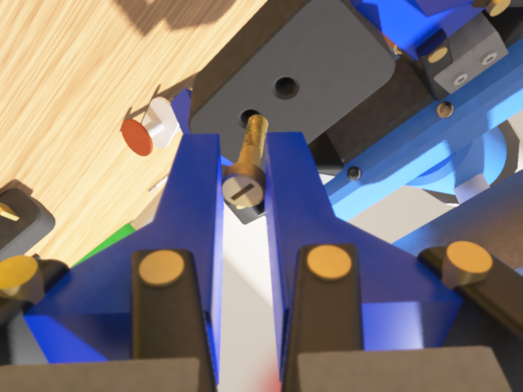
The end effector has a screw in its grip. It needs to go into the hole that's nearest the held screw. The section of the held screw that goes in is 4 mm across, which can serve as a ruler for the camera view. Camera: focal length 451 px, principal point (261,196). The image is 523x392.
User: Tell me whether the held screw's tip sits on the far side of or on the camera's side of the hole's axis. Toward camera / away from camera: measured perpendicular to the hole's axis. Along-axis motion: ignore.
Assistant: Camera's side
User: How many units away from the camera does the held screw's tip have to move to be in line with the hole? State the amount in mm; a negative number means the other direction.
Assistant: 2.7
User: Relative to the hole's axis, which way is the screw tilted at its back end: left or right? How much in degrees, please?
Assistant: 9° left
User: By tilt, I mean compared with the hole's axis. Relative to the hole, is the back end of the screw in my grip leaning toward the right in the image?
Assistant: No
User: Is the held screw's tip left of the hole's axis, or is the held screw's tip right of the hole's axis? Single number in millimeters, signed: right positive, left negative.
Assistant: 1.5
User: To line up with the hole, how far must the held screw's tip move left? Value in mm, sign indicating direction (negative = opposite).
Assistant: 1.5
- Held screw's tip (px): (258,122)
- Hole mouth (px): (250,119)
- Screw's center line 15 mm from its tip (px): (247,170)
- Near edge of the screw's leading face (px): (257,114)
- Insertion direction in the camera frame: [-0.04, -0.71, 0.71]
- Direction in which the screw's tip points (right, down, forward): [0.12, -0.68, 0.72]
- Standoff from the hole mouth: 5.1 mm
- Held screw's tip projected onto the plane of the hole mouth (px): (257,108)
